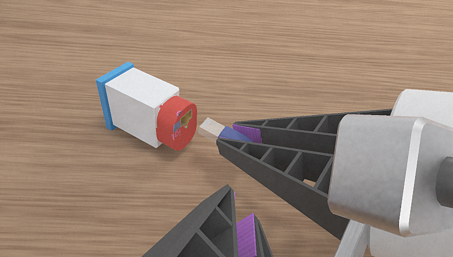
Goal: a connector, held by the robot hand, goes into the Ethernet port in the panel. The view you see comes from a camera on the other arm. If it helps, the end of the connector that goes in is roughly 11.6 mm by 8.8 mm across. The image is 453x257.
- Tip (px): [202, 125]
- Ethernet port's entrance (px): [186, 117]
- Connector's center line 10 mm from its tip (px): [215, 131]
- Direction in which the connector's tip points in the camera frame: [-0.86, -0.46, 0.19]
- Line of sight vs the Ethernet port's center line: 63°

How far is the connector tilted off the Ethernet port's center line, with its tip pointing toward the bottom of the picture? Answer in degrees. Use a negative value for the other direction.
-3

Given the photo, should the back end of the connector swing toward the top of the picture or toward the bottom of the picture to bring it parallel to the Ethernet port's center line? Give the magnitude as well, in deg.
Up, 3°

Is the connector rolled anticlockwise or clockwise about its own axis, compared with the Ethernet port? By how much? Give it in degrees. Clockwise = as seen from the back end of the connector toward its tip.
Unclear from this view: probably between 14° clockwise and 14° anticlockwise. A closer look or another angle would help.

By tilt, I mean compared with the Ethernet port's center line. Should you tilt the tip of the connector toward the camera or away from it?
away
